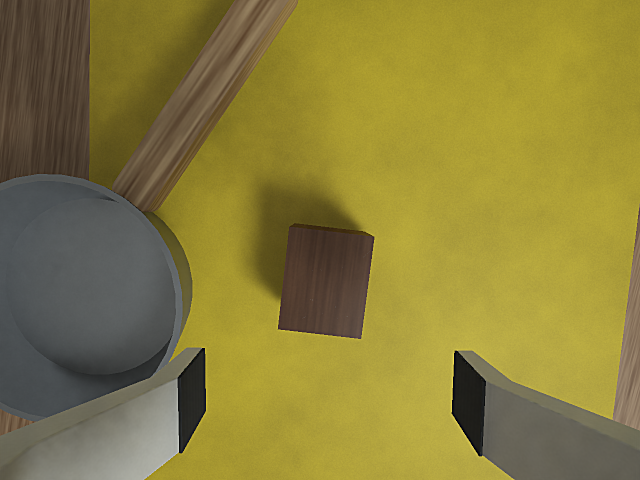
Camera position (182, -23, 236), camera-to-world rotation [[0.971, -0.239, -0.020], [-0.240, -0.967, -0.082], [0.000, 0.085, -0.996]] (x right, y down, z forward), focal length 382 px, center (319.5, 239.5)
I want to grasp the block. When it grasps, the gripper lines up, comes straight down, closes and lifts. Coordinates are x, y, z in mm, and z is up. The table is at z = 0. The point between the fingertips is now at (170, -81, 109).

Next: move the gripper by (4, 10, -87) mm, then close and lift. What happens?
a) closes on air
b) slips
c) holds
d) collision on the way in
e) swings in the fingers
c

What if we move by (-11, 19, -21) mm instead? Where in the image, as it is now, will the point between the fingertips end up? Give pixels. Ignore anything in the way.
(289, 319)

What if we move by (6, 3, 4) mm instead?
(343, 373)
